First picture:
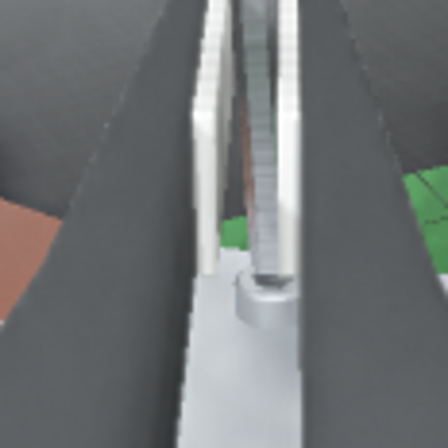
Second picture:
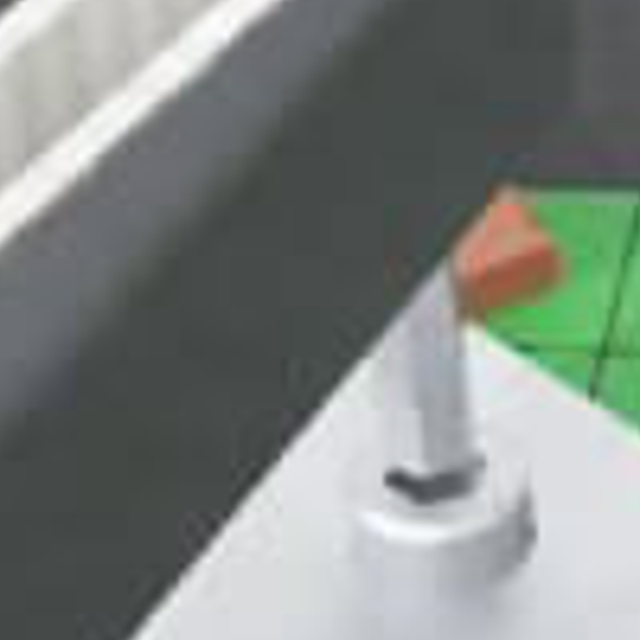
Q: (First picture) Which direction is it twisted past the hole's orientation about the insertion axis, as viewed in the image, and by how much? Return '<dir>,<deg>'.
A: counterclockwise,14.7
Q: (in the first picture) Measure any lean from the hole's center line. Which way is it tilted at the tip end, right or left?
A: right
